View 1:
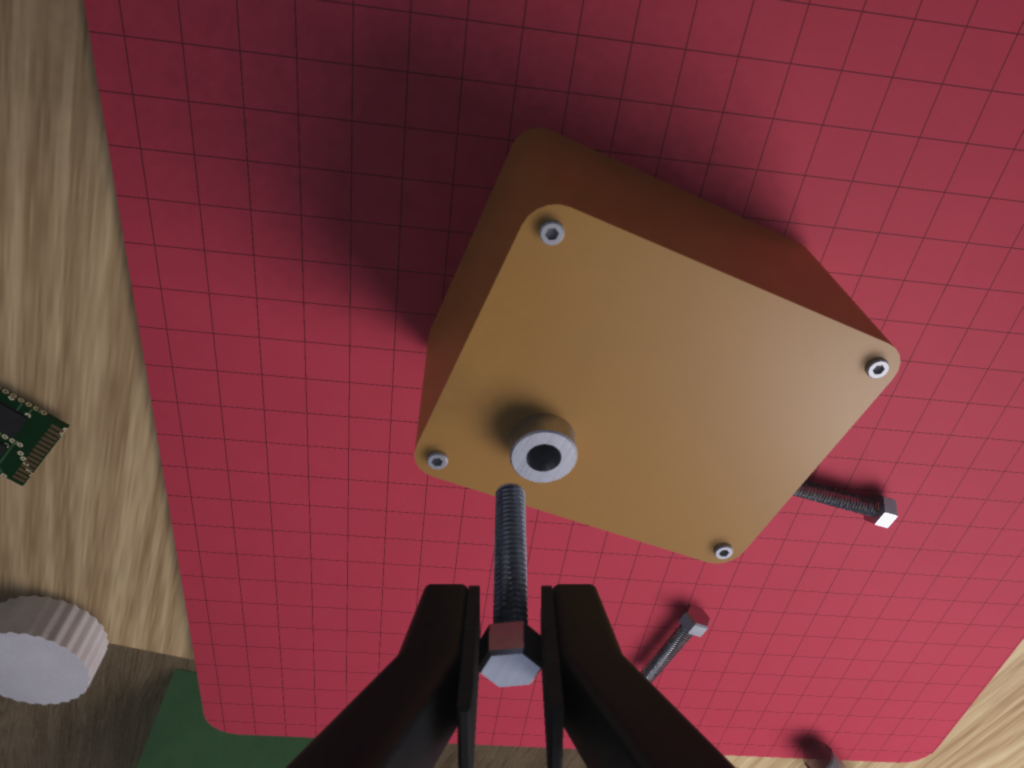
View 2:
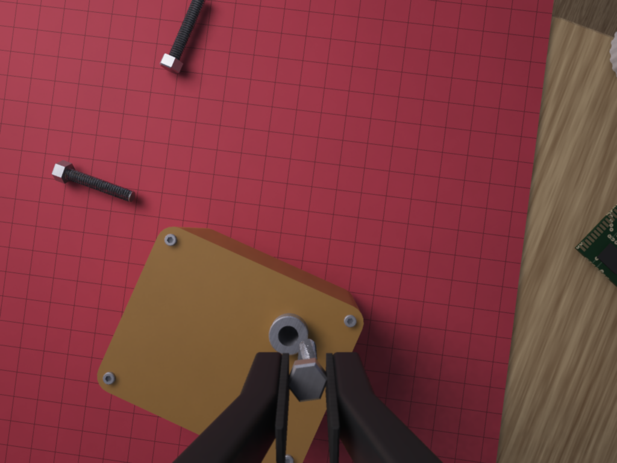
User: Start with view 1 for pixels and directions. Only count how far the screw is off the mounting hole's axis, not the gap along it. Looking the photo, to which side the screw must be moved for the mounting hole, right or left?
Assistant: Right
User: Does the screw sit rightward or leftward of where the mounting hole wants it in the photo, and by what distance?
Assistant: Leftward, 7.4 mm
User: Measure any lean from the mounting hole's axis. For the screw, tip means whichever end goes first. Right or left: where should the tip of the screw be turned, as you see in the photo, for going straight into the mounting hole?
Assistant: left
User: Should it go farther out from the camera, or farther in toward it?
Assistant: Farther out from the camera, 1.5 mm.
